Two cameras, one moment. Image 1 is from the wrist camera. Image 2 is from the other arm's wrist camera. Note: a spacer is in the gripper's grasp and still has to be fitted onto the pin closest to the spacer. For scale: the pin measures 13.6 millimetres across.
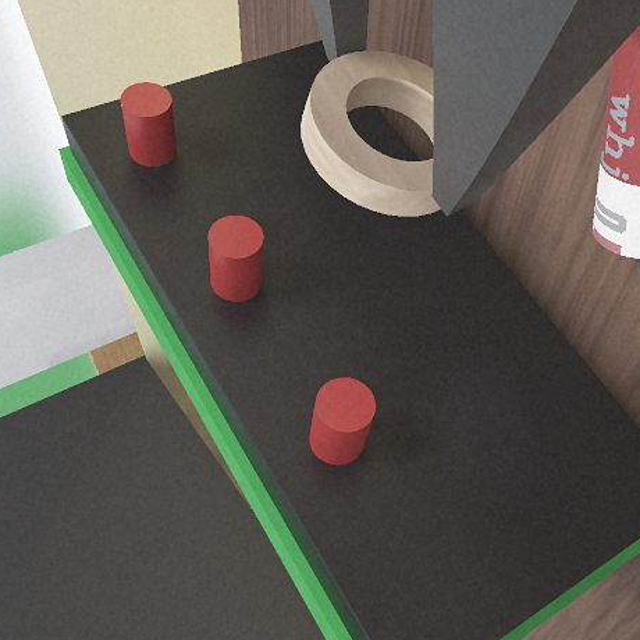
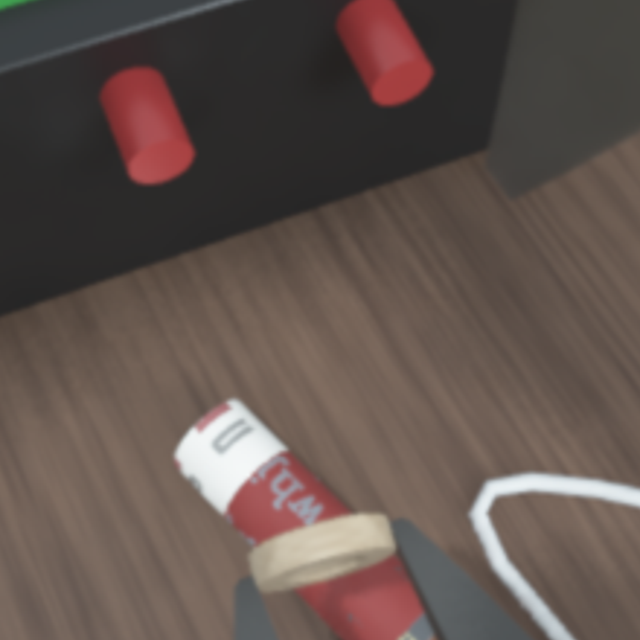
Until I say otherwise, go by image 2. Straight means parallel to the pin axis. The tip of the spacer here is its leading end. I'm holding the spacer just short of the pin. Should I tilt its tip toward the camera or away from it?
Away from the camera.

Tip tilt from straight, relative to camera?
6° toward the camera.

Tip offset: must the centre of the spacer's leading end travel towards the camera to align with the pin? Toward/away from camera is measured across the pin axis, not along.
no

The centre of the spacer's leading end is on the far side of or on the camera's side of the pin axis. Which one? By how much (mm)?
camera's side, 3.9 mm
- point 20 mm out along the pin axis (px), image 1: (356,361)
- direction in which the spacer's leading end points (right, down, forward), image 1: [-0.31, 0.48, 0.82]
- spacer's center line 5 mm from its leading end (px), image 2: (325,566)
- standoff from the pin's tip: 83.1 mm
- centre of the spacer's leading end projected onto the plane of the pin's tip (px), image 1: (330,411)
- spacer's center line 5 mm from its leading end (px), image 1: (398,120)
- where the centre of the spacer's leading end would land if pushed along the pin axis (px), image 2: (160,150)
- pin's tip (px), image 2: (161,161)
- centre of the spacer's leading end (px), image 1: (386,146)
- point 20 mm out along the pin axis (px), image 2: (193,241)
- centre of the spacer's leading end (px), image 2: (317,536)
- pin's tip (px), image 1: (345,404)

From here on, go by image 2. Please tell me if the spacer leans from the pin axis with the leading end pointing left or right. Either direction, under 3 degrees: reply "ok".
right

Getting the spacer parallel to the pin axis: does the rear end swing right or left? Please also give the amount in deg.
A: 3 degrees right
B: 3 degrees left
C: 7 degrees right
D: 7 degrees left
C
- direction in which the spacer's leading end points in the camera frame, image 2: [-0.26, -0.87, 0.41]

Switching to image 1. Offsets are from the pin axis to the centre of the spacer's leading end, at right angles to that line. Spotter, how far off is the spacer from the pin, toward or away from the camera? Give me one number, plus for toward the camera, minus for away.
+2.6 mm
